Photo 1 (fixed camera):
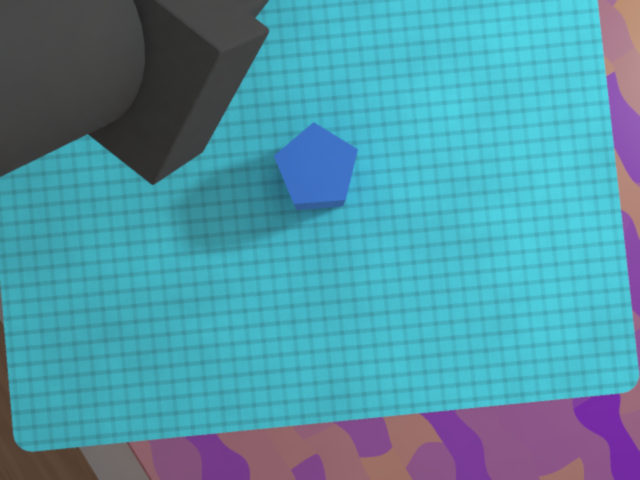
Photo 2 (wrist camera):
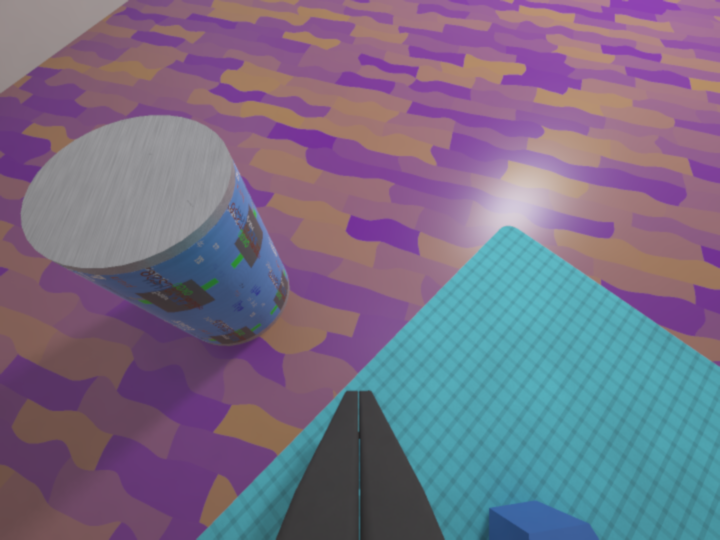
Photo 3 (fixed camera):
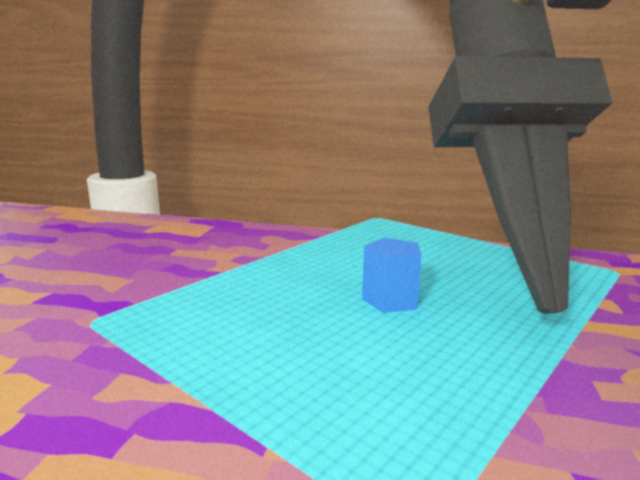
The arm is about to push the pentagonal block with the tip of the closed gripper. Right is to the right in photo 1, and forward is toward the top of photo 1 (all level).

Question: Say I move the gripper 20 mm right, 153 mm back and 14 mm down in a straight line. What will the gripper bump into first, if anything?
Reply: The pentagonal block
